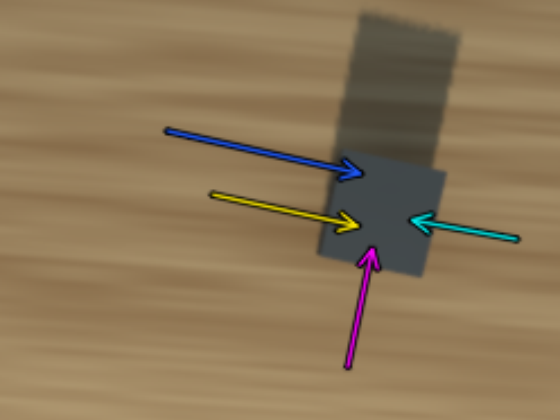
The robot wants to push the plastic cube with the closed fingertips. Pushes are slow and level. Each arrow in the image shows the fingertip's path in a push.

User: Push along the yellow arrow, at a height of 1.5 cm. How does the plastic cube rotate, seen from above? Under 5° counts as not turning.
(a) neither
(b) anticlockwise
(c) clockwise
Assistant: b
